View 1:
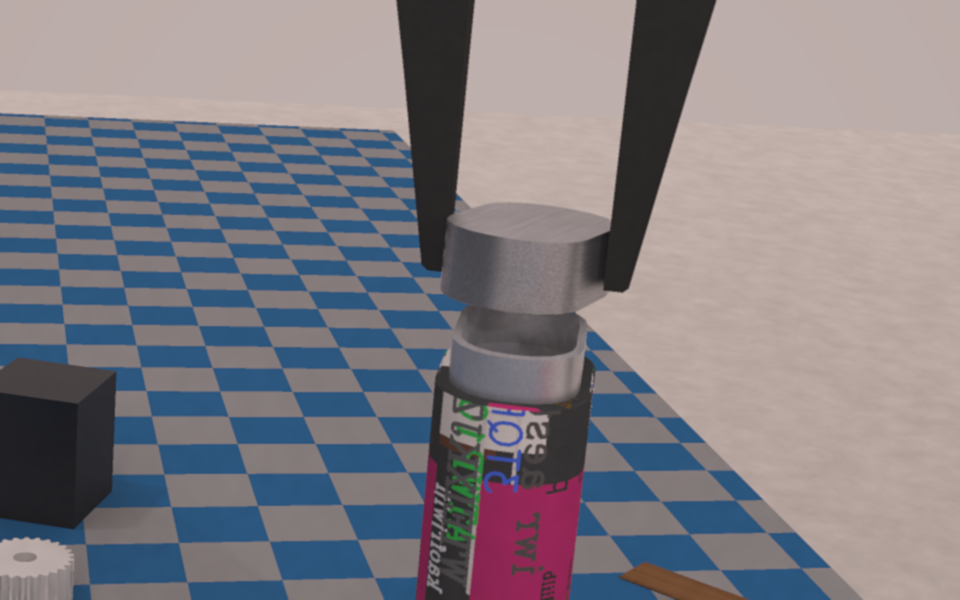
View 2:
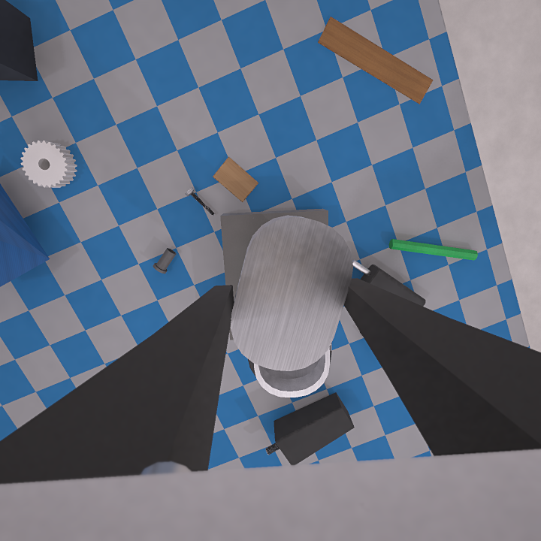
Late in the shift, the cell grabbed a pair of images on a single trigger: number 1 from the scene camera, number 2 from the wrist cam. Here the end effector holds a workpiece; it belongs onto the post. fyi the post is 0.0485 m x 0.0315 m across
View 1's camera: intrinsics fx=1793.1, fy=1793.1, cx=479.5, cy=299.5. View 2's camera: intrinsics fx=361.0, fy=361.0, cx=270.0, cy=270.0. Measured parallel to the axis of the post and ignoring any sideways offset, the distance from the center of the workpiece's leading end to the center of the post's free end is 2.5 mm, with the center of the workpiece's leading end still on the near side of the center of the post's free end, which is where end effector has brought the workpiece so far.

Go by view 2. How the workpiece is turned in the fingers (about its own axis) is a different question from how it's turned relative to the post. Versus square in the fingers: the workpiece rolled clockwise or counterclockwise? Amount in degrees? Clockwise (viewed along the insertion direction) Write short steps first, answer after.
Across its leading end, its midline runs from (240, 273) to (331, 296)
Square in the fingers, that would run from (239, 287) to (332, 282)
So it's rolled about 17° clockwise
So: 17 degrees clockwise

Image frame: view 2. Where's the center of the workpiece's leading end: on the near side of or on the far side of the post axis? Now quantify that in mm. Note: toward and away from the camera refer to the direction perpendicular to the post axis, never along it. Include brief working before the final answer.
View 2: leading end at (286, 285), post at (291, 344)
View 1: leading end at (525, 290), post at (521, 329)
Let g be the gap along the axis, d the offset away from view 2's camera, and s the offset to the right in view 2
s ≈ 3.6 mm
In view 2 it looks -22.3 mm out along the axis: 0.43 g + 0.9 d - 0.02 s = -22.3
In view 1 it looks 9.8 mm out along the axis: 0.96 g - 0.28 d + 0.04 s = 9.8
Solving: g = 2.5 mm, d = -25.9 mm
So: 25.9 mm to the near side

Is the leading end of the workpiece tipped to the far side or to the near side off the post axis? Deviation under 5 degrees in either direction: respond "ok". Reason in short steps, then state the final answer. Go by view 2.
If it were straight, the workpiece would be seen about 16° from end-on
It's seen about 14° from end-on
Its tail end leans 16 - 14 = 2° to the near side, so its leading end points to the far side
So: ok

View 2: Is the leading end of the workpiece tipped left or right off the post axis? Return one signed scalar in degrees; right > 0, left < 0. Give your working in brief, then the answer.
Leading end at (286, 285)
10 mm back along its center line: (289, 291)
If it were straight, that would be at (288, 292)
The difference has a component of 0.7 px right
At about 2.79 px/mm, that's 0.7 / 2.79 = 0.3 mm
Its tail end leans asin(0.3 / 10) = 2° that way, so its leading end points left
So: -2

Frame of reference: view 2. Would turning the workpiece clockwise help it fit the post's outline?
No.

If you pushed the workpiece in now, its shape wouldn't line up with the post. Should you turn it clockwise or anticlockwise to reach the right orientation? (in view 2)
Turn it anticlockwise.
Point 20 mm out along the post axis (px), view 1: (529, 249)
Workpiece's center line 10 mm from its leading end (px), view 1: (530, 252)
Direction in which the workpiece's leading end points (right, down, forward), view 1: [-0.11, 0.97, 0.23]
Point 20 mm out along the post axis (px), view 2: (296, 368)
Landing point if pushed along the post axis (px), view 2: (285, 283)
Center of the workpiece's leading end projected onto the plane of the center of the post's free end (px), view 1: (524, 300)
